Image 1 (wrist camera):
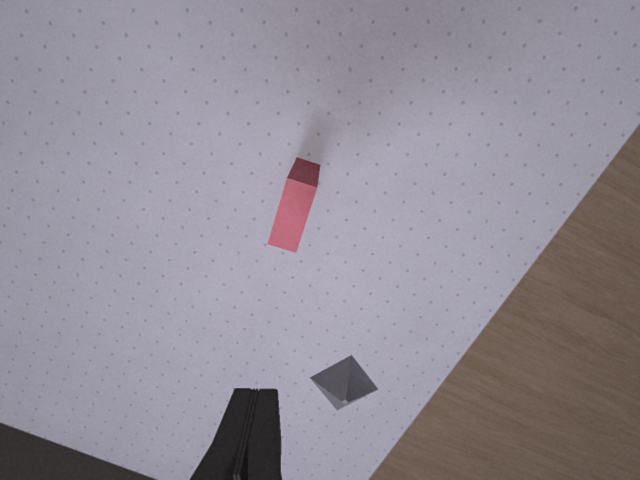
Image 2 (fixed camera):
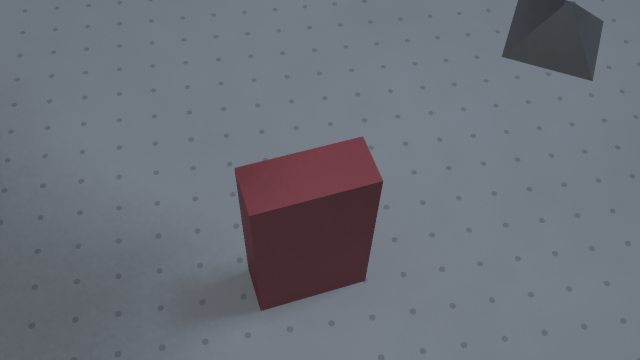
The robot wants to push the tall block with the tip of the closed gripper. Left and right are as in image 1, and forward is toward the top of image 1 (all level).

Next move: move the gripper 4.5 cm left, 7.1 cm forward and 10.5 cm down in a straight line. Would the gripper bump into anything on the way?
No.
